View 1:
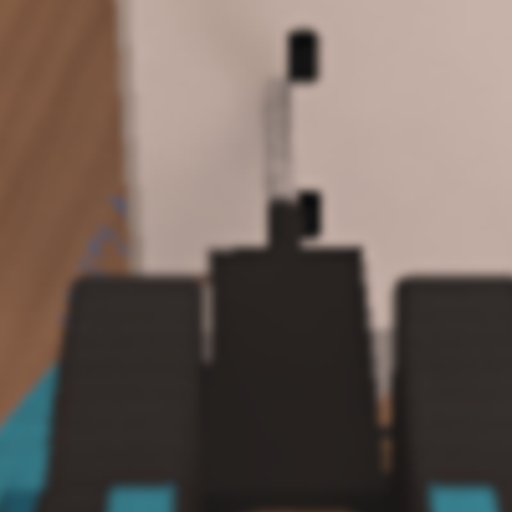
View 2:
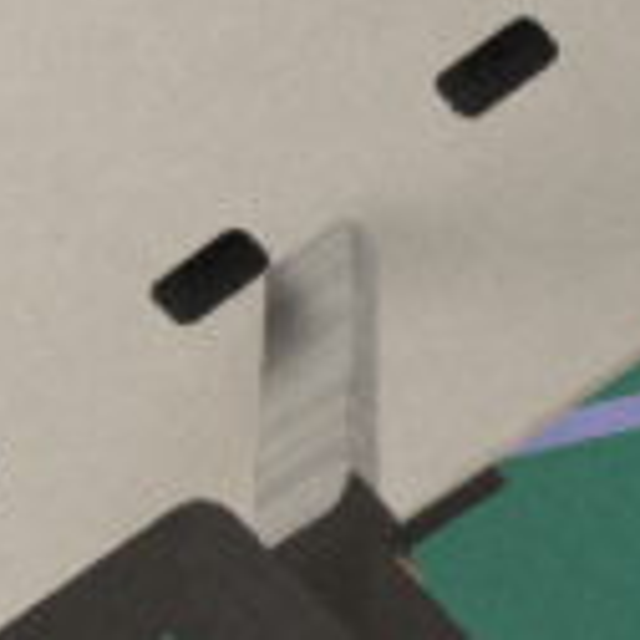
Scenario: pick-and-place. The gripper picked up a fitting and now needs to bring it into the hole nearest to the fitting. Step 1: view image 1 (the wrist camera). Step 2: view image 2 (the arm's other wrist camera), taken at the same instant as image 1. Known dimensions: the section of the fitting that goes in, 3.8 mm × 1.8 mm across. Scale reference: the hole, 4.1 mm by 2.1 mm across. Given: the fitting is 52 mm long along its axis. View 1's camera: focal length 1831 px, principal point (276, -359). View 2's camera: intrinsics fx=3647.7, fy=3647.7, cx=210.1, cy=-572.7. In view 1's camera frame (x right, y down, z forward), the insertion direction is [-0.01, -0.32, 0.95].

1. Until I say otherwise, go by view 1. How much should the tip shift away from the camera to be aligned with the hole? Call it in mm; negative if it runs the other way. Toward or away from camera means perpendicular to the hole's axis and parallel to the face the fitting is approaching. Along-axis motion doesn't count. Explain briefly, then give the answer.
View 1: tip at (276, 102), hole at (303, 56)
View 2: tip at (320, 262), hole at (210, 277)
Let g be the gap along the axis, d the offset away from view 1's camera, and s the offset to the right in view 1
s ≈ -1.8 mm
In view 1 it looks 2.8 mm out along the axis: 0.52 g + 0.86 d + 0.01 s = 2.8
In view 2 it looks -0.6 mm out along the axis: 0.54 g - 0.57 d - 0.62 s = -0.6
Solving: g = 0.2 mm, d = 3.2 mm
Answer: -3.2
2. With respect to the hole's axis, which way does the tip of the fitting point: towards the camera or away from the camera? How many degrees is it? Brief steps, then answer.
If it were straight, the fitting would be seen about 32° from end-on
It's seen about 31° from end-on
Its rear end leans 32 - 31 = 1° towards the camera, so its tip points away from the camera
Answer: Away, 1 degree
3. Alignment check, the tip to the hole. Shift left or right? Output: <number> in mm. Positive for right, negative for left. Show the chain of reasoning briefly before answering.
Tip at (276, 102), hole at (303, 56)
Gap along the axis ≈ 0.2 mm
Pushed straight in, it lands at (276, 100)
Its miss has a component of 27.9 px left
Scale that way ≈ 15.4 px/mm
Offset = 27.9 / 15.4 = 1.8 mm
Answer: 1.8
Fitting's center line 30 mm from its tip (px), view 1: (289, 427)
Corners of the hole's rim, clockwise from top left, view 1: (286, 29), (318, 28), (319, 84), (287, 84)
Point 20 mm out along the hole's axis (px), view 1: (311, 252)
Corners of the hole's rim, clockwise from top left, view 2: (141, 290), (237, 220), (278, 263), (183, 332)
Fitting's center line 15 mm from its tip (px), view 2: (314, 551)
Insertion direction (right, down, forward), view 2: [0.02, -0.33, 0.94]
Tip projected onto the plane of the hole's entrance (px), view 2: (320, 259)
